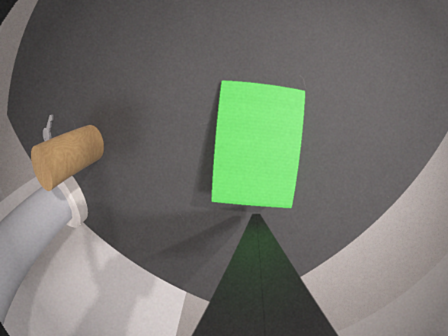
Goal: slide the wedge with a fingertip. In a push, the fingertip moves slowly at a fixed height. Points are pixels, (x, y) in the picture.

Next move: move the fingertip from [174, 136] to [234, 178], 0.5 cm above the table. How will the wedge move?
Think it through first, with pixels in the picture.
In the picture, it goes mostly right.
The center of mass is at [256, 157].
The push's line passes below the center of mass.
Pushing right, below the center of mass, turns it counterclockwise.
Answer: It slides, and turns counterclockwise by about 25° (seen from above).
